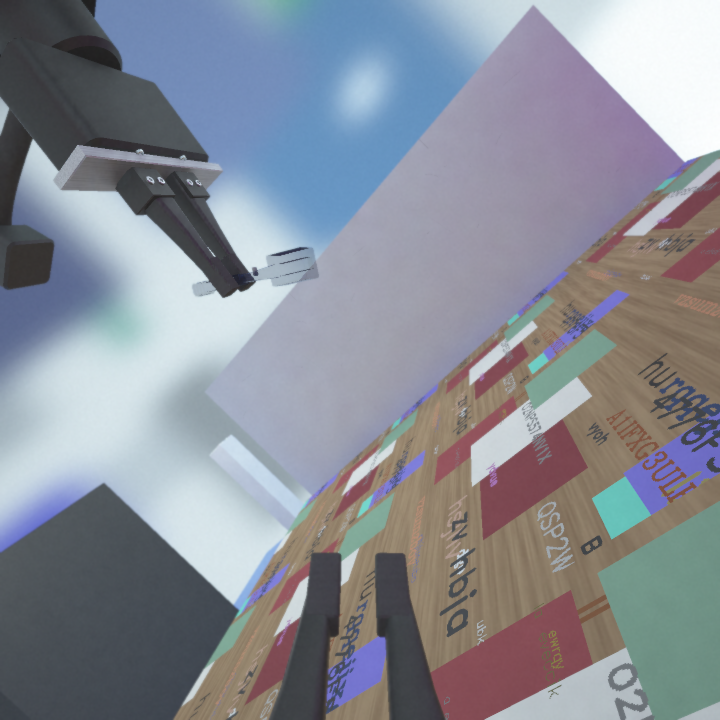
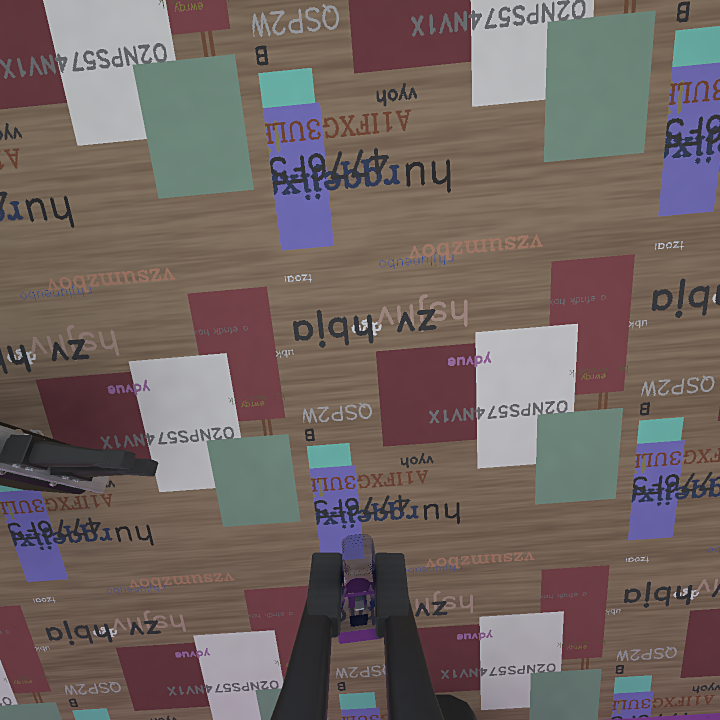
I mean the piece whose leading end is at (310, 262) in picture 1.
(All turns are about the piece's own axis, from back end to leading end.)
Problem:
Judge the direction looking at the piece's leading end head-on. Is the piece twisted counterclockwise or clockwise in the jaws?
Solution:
clockwise

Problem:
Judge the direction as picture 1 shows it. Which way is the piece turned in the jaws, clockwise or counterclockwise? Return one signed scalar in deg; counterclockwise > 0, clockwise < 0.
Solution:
-7

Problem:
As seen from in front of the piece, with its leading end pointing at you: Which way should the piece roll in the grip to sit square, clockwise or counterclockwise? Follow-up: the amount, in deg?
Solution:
counterclockwise, 7°

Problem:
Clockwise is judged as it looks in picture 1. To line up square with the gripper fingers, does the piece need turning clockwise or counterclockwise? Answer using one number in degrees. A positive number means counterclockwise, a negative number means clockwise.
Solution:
7

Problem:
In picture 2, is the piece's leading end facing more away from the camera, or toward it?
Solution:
away
